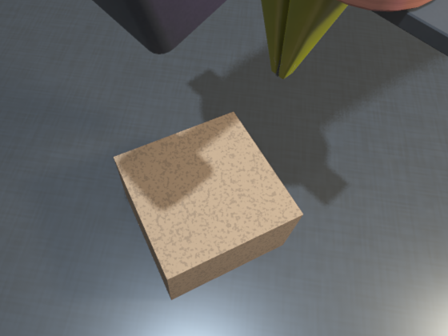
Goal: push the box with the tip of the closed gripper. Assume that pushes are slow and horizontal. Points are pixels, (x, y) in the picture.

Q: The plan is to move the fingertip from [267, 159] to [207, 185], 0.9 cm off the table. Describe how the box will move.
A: It slides, and turns counterclockwise by about 25° (seen from above).
